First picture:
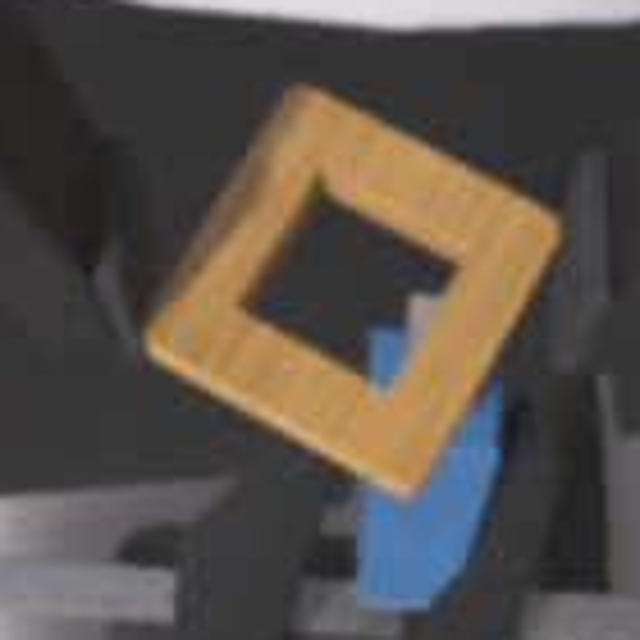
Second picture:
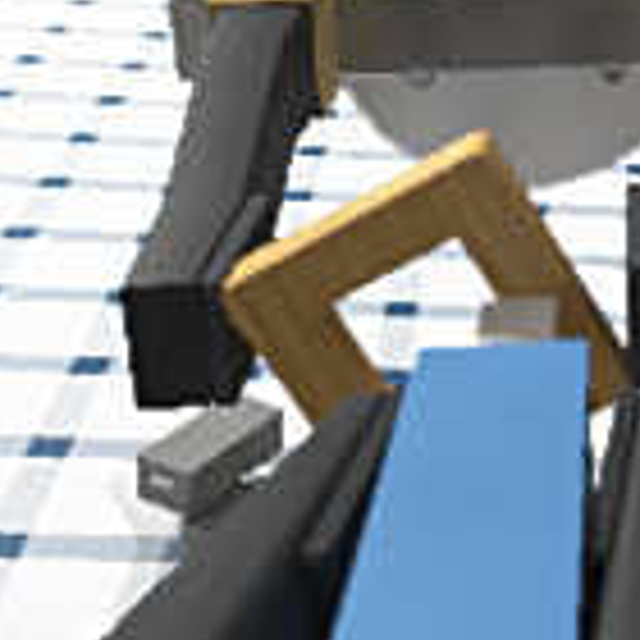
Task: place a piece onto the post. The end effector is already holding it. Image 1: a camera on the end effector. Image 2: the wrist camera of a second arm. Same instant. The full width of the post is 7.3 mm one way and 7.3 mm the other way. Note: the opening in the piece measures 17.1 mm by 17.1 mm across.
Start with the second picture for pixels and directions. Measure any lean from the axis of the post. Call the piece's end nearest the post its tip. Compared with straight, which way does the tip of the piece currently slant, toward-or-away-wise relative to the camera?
Away from the camera

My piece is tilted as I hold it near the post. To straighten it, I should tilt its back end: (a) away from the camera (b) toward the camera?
a

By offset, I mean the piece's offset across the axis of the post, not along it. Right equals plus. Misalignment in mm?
-9 mm

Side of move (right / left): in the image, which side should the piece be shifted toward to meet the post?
Right

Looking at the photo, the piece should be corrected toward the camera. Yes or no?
Yes

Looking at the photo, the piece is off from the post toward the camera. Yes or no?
No

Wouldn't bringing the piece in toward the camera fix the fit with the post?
Yes
